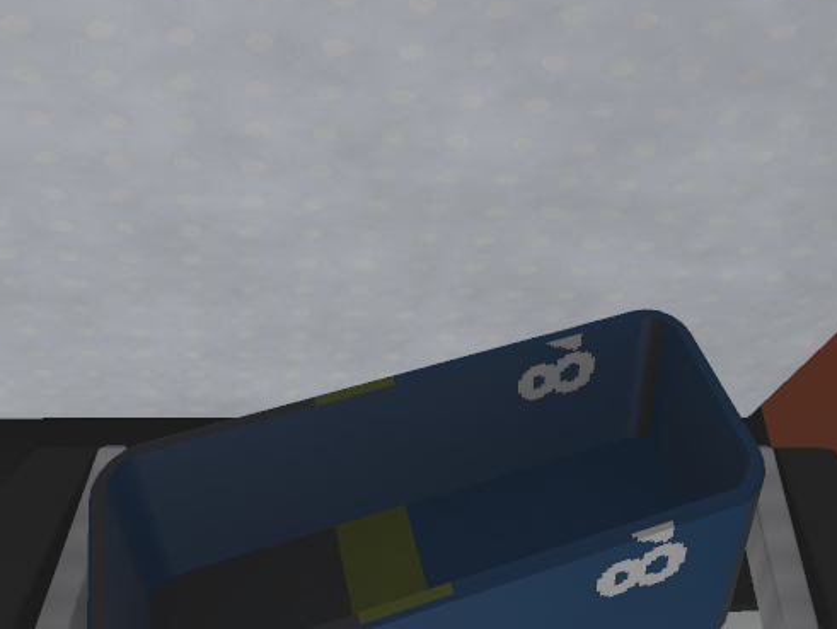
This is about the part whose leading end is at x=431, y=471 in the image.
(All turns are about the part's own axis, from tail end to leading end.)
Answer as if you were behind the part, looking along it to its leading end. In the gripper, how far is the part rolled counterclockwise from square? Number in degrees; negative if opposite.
-18

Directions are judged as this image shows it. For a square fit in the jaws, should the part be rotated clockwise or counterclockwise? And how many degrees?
18 deg clockwise

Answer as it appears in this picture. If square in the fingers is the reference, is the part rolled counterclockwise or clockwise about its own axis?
counterclockwise

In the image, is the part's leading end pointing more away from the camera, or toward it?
toward

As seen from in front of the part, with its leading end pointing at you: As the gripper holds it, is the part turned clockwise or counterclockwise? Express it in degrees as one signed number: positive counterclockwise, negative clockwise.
+18
